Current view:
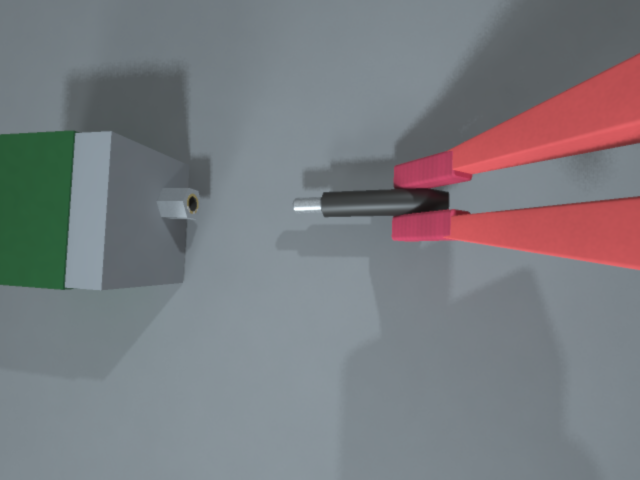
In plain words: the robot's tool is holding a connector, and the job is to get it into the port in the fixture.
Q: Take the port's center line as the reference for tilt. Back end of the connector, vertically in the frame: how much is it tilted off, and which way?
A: 2°, up
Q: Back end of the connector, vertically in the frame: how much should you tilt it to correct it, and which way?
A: 2°, down
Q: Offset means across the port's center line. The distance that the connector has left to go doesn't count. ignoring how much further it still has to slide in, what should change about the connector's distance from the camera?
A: make it closer
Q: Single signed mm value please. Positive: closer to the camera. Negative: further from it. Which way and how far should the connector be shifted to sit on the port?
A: 1.4
